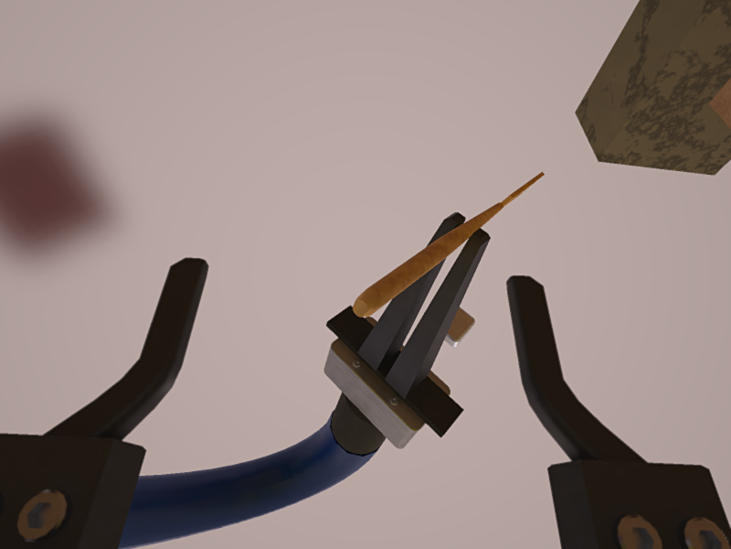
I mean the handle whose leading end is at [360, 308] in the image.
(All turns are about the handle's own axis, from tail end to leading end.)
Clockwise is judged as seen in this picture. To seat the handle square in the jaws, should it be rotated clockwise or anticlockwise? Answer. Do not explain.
anticlockwise
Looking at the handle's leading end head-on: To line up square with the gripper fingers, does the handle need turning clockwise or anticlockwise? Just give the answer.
anticlockwise
